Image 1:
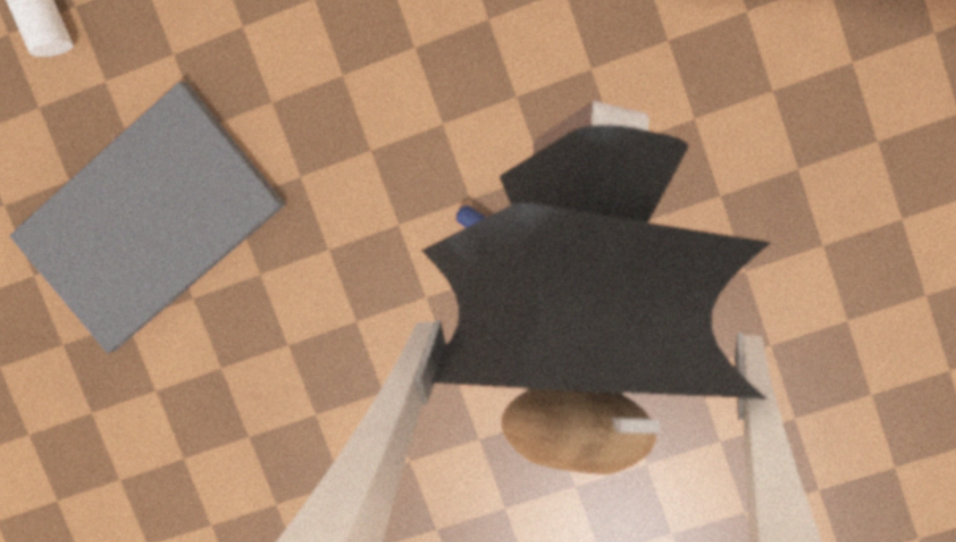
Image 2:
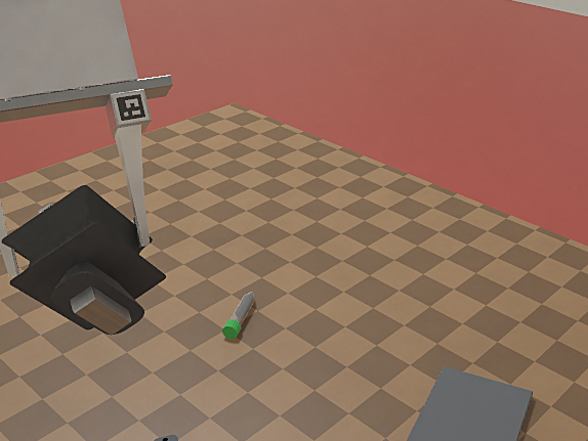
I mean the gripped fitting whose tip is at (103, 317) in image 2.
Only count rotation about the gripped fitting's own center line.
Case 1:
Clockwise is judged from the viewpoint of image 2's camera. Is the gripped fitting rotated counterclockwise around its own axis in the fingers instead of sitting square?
Yes
